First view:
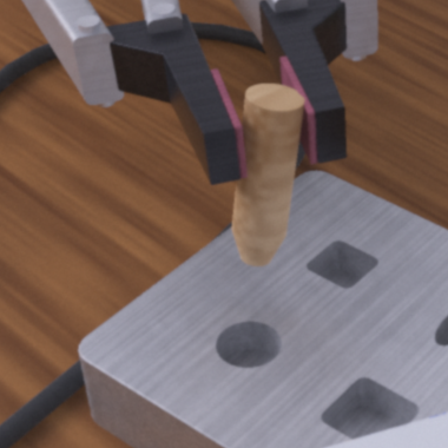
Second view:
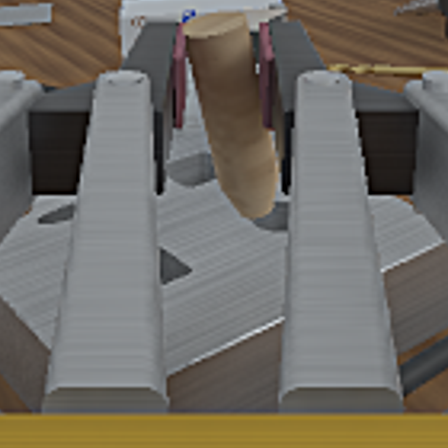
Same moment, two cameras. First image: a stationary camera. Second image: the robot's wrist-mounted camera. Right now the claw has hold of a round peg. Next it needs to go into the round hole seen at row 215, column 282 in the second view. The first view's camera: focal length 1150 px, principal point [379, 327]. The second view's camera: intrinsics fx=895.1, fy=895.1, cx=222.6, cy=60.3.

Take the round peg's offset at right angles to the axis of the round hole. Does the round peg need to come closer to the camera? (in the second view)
No.
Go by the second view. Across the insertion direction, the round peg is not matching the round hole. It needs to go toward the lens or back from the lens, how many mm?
Back from the lens, 14.8 mm.
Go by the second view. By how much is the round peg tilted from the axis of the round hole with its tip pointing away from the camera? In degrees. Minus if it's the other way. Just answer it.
+5
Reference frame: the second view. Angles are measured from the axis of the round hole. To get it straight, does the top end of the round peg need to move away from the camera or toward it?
Away
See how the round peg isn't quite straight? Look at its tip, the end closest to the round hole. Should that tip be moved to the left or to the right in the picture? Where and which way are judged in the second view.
Left
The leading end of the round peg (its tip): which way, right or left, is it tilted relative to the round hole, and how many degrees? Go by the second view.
Right, 9°
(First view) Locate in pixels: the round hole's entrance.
[248, 344]
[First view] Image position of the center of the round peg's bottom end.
[256, 257]
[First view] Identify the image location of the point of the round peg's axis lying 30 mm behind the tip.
[271, 125]
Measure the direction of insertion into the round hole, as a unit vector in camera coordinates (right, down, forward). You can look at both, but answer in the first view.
[-0.04, 0.72, 0.70]
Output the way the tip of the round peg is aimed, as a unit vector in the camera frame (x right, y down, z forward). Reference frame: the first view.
[-0.16, 0.79, 0.59]
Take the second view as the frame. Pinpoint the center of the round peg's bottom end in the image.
[255, 208]
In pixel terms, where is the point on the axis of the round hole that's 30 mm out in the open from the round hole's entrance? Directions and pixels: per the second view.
[277, 71]
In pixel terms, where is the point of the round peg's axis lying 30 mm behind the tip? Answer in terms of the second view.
[221, 56]
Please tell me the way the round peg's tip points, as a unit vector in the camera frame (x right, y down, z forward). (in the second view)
[0.20, 0.91, 0.37]
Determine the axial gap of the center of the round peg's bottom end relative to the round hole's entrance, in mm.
9.2 mm
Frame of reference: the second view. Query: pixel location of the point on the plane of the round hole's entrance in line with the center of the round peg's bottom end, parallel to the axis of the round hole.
[257, 254]
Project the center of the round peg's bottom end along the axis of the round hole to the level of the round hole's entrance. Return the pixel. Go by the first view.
[257, 291]
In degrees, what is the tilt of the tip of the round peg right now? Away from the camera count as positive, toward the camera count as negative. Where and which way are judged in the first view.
-6°
